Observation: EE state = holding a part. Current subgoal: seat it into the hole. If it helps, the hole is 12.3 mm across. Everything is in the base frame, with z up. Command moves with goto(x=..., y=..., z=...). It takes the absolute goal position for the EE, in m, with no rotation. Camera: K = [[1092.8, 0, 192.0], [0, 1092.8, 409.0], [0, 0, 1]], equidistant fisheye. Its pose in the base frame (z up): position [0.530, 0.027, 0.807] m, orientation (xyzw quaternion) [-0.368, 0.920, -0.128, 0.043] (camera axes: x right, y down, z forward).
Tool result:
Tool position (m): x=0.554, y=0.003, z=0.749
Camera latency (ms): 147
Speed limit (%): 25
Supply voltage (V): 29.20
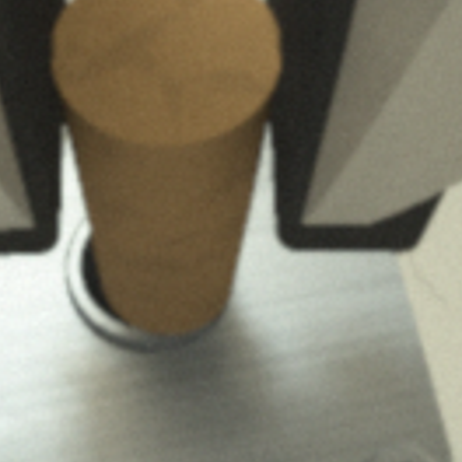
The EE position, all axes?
x=0.554, y=0.003, z=0.749
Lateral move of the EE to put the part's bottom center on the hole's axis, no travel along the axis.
goto(x=0.558, y=0.002, z=0.749)
